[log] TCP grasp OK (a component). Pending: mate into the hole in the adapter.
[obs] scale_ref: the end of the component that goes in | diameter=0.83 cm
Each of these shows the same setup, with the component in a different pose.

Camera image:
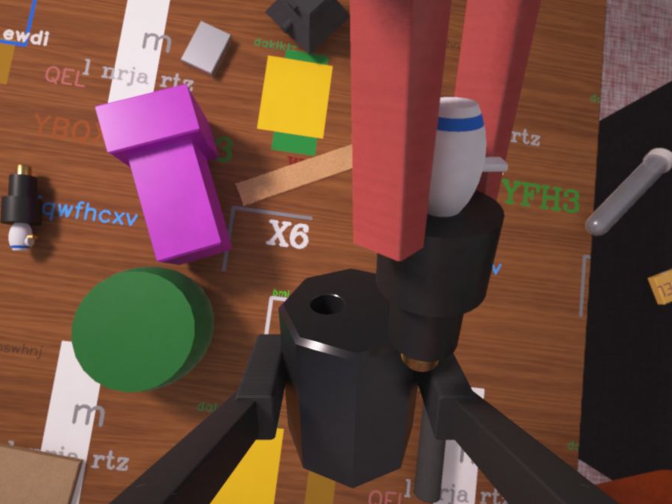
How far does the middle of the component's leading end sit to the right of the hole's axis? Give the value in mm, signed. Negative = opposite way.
23.5
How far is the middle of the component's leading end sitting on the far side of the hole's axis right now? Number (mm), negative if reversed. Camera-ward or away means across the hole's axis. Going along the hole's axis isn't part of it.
-21.0
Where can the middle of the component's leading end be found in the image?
x=419, y=357
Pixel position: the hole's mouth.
x=327, y=303
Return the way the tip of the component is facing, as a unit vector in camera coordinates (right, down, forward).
[0.02, 0.84, 0.54]

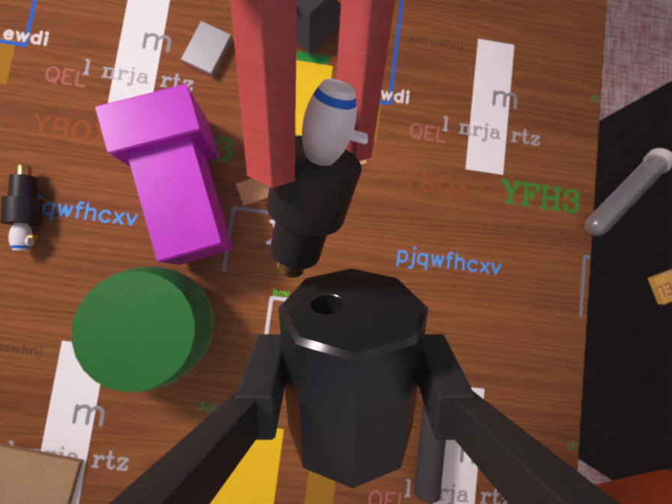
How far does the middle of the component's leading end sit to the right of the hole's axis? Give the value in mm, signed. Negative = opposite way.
-10.1
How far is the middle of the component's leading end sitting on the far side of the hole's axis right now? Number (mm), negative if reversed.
12.3
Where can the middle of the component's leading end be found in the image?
x=290, y=268
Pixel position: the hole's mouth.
x=327, y=303
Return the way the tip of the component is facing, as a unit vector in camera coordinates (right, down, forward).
[-0.26, 0.73, 0.63]

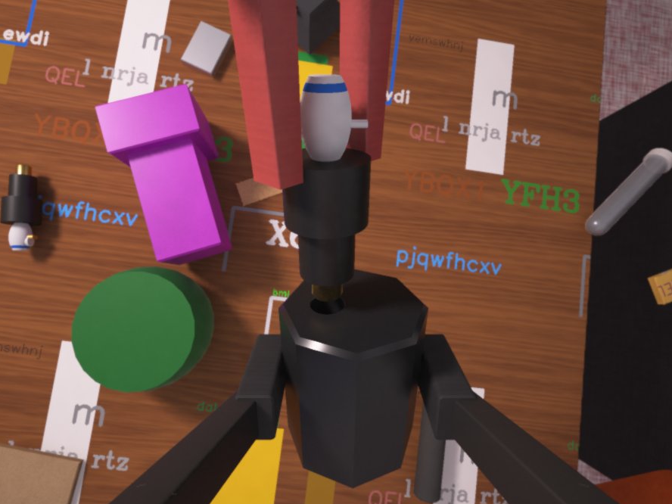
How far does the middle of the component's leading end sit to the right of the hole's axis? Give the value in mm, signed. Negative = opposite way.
0.0
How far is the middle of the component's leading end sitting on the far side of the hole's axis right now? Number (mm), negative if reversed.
0.0
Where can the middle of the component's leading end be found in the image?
x=327, y=293
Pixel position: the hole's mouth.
x=327, y=303
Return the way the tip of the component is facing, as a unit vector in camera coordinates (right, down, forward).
[0.00, 0.89, 0.46]

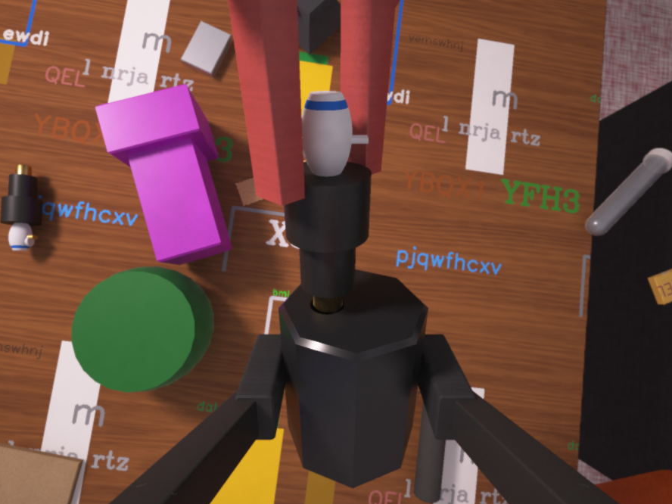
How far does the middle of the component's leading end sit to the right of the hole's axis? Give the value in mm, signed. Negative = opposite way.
0.2
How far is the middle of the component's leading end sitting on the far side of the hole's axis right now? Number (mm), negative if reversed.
-0.2
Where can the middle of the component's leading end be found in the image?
x=328, y=303
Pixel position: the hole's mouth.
x=327, y=303
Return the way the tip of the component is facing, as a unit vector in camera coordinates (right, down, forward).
[0.00, 0.89, 0.46]

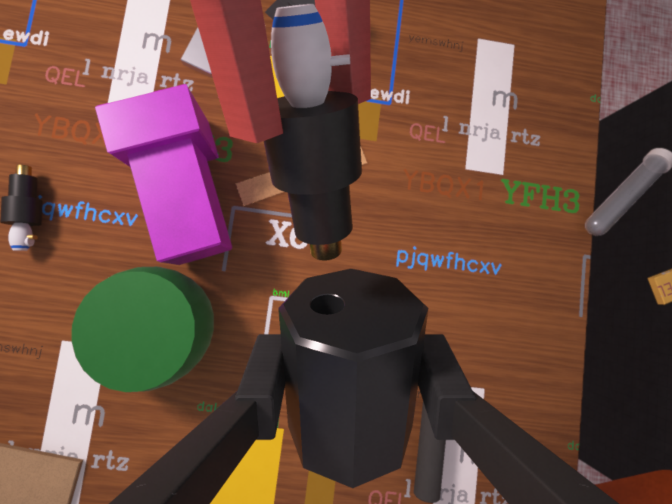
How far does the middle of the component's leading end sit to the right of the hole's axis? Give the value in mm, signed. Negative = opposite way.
-0.1
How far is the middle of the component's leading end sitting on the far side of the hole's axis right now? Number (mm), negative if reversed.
0.5
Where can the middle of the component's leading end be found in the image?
x=326, y=251
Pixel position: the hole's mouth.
x=327, y=303
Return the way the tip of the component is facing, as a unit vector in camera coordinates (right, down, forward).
[0.09, 0.83, 0.55]

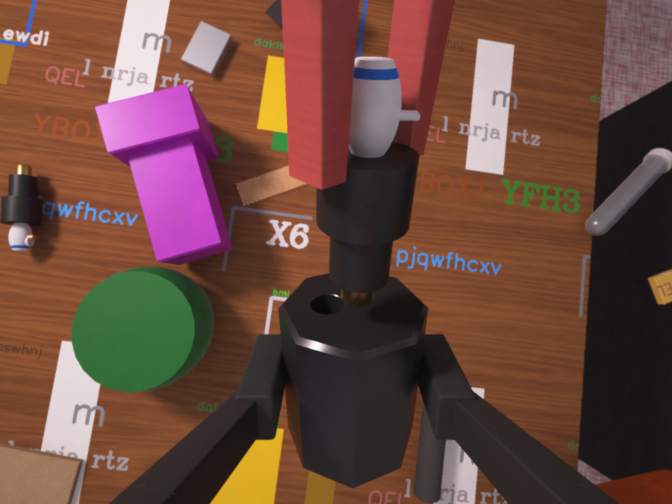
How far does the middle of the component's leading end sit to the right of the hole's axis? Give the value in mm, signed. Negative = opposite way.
7.9
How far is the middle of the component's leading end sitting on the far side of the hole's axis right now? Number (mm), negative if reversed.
-7.1
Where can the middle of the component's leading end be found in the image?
x=357, y=297
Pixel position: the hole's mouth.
x=327, y=303
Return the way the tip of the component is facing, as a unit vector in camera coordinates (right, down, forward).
[-0.03, 0.85, 0.52]

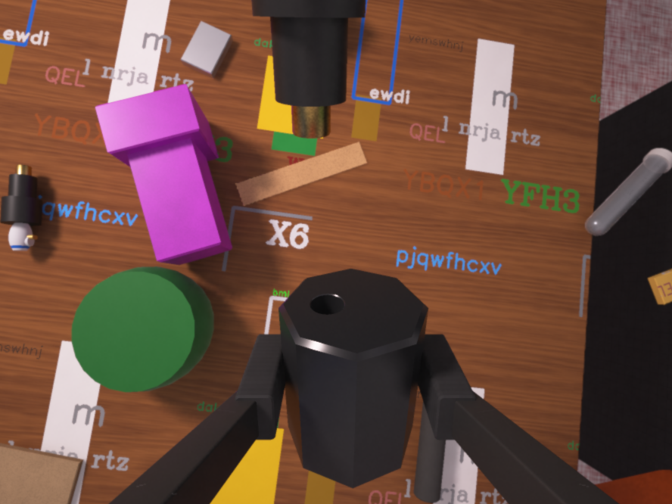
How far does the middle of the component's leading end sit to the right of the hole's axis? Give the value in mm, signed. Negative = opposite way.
-3.1
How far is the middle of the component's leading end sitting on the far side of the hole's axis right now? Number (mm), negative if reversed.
-3.1
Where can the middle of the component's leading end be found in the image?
x=311, y=133
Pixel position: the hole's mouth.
x=327, y=303
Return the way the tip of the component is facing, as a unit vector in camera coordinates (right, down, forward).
[-0.01, 0.86, 0.52]

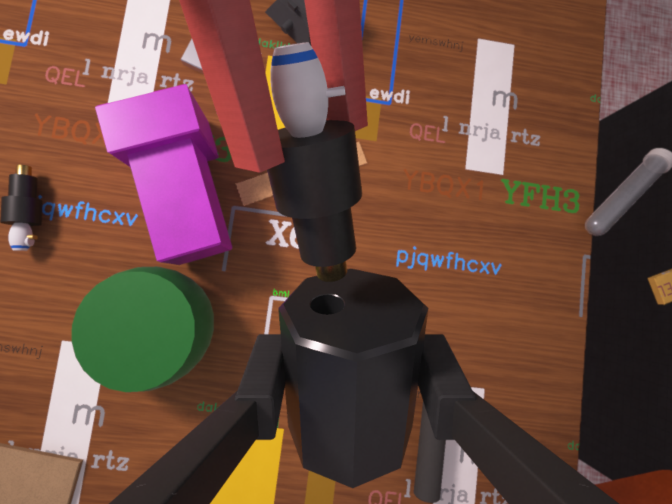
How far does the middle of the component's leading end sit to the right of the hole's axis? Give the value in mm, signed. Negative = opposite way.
1.4
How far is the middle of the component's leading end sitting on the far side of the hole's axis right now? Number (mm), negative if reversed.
0.1
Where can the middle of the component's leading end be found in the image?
x=332, y=273
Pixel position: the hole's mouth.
x=327, y=303
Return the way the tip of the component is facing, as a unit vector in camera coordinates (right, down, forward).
[0.14, 0.85, 0.50]
